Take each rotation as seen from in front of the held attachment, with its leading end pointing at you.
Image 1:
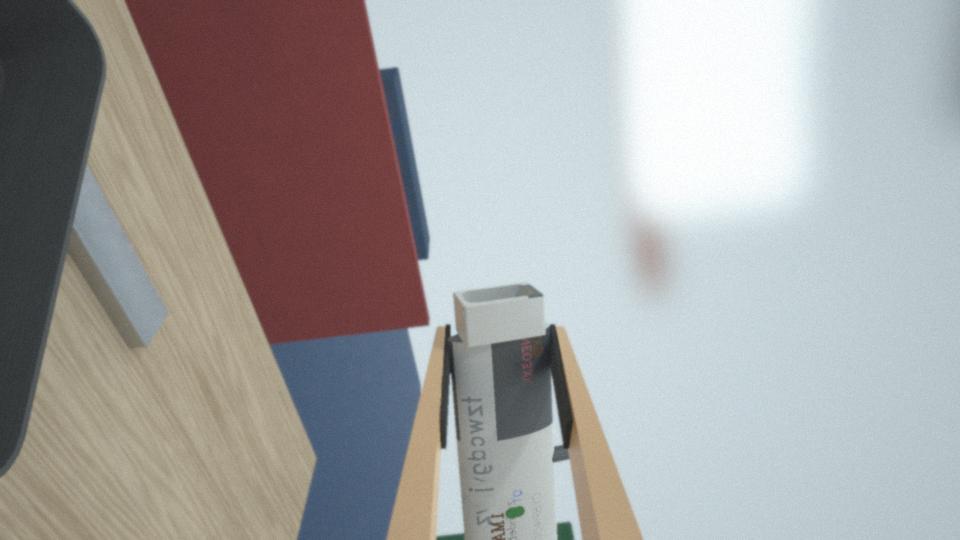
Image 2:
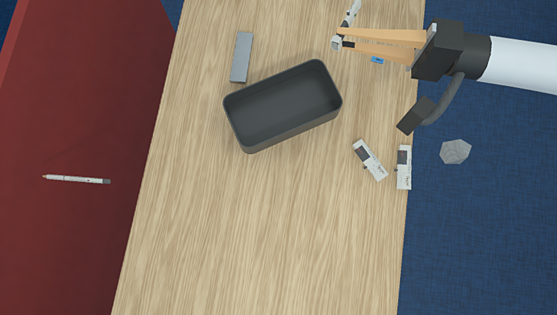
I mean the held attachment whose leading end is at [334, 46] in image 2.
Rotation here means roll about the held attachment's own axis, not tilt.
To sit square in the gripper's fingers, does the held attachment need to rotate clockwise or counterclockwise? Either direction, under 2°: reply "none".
Clockwise
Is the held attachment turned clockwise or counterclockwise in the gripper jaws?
Counterclockwise
